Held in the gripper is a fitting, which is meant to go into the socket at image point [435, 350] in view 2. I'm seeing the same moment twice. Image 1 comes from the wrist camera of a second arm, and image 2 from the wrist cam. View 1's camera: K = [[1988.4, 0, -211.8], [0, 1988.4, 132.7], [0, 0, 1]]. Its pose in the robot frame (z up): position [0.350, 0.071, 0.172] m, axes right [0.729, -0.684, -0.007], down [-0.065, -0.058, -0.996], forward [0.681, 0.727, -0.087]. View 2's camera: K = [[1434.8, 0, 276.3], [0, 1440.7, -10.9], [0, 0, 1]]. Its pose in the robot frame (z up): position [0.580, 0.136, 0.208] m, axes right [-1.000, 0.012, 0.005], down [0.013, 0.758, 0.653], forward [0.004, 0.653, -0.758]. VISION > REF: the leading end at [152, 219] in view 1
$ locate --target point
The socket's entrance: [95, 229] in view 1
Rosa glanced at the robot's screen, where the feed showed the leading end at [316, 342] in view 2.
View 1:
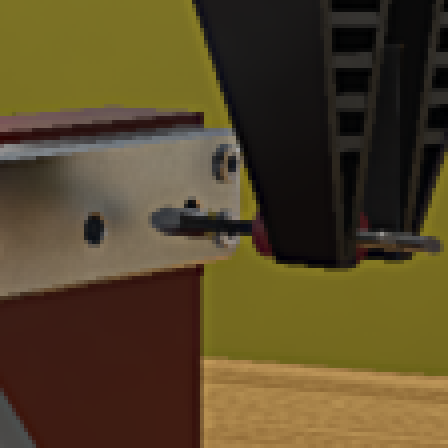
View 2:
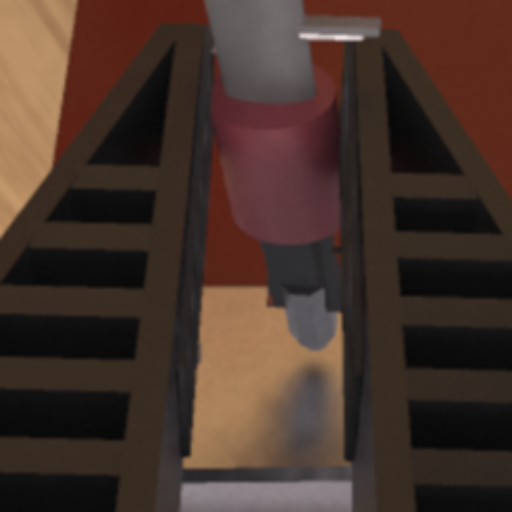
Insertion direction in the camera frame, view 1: [-0.68, -0.06, 0.73]
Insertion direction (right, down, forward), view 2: [0.01, 0.76, 0.65]
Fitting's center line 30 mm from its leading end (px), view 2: [270, 93]
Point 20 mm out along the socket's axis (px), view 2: [450, 196]
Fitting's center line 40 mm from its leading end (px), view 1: [428, 244]
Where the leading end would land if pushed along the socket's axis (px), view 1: [140, 218]
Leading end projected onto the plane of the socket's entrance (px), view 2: [316, 357]
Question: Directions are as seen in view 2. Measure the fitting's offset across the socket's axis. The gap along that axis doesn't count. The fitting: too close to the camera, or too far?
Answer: Too close
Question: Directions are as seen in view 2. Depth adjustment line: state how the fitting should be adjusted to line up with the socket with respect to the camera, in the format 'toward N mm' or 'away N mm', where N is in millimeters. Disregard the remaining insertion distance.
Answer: away 1.6 mm
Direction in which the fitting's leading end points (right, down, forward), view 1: [-0.76, -0.05, 0.64]
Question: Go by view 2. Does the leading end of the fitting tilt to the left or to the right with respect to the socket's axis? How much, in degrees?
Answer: Right, 6.7 deg
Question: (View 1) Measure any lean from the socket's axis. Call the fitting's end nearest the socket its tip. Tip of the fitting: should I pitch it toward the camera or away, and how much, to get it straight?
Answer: Away, 6.6°
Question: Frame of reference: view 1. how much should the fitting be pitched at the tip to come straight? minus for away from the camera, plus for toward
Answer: -6.6°
